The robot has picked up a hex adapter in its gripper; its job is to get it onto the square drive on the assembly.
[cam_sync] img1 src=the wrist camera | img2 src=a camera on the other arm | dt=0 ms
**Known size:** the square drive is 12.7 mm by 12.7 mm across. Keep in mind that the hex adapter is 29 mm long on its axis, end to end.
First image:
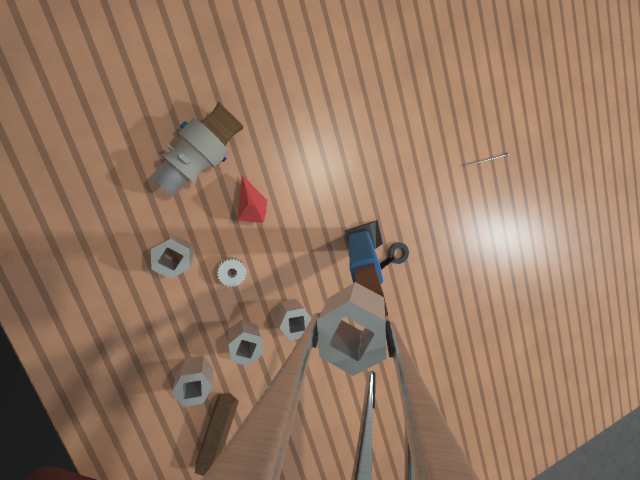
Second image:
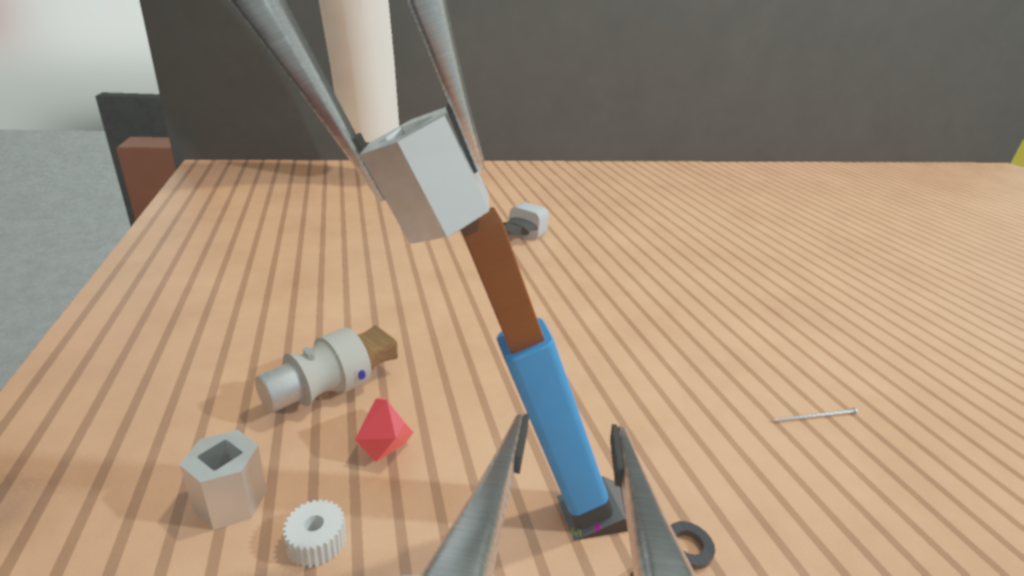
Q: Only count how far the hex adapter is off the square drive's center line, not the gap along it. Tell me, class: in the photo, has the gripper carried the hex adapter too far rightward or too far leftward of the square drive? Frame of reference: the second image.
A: It has carried it too far leftward.
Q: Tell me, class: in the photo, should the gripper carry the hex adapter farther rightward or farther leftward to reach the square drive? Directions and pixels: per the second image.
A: It should carry it farther rightward.
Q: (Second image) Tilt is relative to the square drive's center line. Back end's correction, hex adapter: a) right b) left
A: a
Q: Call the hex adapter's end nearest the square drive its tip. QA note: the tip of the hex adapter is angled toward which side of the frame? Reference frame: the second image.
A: Right
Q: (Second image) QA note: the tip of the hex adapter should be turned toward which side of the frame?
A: Left
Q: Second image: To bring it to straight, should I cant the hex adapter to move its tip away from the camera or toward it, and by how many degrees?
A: Tip away from the camera, 6.3°
